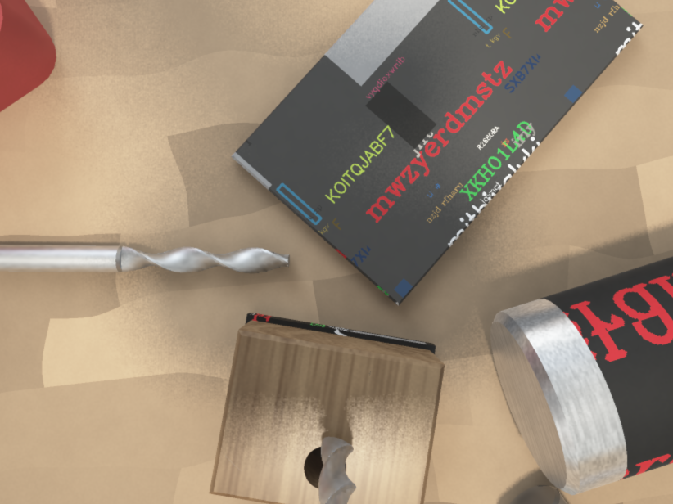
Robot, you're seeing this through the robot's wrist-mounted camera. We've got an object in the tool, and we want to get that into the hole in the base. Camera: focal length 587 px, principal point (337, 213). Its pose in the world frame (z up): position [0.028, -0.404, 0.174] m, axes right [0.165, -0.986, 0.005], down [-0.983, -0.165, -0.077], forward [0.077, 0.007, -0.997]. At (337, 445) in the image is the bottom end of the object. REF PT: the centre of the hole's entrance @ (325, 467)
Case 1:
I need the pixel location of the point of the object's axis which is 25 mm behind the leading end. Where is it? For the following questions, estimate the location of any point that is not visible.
(337, 496)

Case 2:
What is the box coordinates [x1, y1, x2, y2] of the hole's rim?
[303, 446, 346, 489]

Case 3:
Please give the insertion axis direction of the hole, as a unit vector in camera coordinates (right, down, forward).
[-0.01, 0.08, 1.00]

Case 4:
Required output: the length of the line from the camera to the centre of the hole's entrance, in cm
15.3 cm

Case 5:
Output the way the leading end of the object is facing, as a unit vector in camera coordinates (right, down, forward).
[0.00, 0.00, 1.00]

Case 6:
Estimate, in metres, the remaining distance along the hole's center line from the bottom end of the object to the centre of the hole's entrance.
0.002 m

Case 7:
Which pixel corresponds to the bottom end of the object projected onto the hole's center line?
(324, 471)

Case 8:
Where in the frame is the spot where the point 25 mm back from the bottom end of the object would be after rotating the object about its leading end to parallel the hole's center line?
(338, 486)

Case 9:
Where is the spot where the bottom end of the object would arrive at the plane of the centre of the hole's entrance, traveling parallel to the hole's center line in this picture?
(337, 442)

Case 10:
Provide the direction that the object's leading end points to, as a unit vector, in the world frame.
[0.08, 0.01, -1.00]

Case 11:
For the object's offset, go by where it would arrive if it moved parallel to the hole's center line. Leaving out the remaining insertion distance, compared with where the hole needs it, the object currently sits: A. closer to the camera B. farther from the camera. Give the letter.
A

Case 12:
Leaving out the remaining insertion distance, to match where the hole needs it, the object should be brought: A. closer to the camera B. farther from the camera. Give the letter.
B

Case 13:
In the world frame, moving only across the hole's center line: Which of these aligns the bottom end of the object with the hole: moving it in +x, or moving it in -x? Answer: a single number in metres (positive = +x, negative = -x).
-0.006

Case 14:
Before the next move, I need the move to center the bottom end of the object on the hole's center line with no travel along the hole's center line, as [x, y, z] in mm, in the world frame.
[-6.4, 1.9, 0.0]

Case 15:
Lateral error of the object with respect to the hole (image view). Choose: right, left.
Right

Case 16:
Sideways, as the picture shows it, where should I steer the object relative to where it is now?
Further left

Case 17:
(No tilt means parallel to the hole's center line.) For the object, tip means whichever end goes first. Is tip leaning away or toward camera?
toward

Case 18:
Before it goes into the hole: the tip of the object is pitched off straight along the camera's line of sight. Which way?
Toward the lens

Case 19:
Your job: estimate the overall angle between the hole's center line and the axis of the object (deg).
4°
